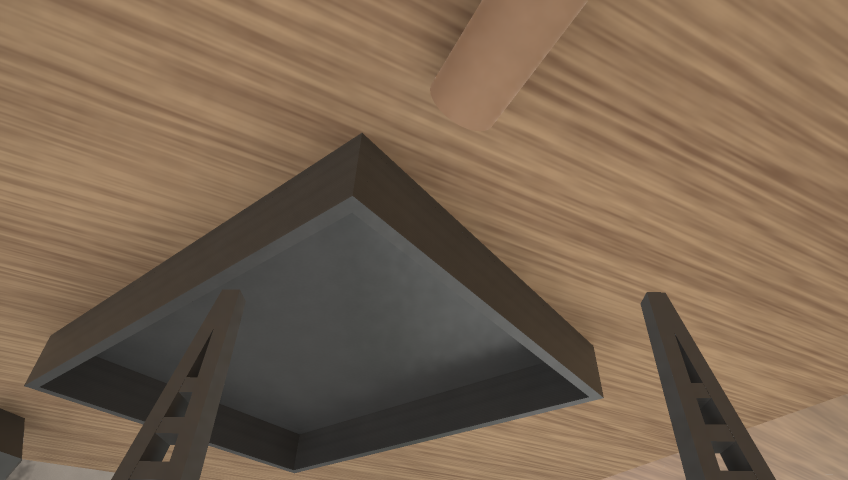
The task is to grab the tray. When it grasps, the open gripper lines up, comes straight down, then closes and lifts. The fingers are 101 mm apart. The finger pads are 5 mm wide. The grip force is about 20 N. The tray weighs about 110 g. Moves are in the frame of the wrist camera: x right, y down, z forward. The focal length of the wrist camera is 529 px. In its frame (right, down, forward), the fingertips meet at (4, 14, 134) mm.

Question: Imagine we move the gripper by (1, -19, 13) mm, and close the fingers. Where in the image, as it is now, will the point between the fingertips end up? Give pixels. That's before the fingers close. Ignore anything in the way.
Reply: (441, 222)

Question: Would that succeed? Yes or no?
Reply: No
